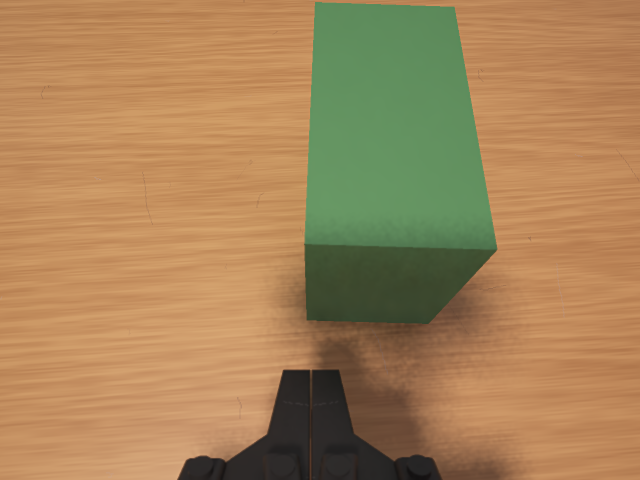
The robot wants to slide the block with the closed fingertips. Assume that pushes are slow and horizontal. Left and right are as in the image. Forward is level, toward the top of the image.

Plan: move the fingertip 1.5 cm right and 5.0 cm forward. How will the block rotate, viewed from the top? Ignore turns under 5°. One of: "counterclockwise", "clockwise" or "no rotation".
no rotation

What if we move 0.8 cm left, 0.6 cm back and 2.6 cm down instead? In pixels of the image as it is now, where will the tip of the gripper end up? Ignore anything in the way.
(283, 415)

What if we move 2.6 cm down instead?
(310, 395)

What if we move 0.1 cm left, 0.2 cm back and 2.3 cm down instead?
(306, 401)

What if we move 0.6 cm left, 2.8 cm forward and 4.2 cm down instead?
(295, 322)

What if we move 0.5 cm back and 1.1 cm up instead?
(310, 401)

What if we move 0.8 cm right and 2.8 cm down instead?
(336, 396)

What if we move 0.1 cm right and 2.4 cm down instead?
(313, 394)

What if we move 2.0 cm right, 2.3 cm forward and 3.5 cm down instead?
(366, 329)
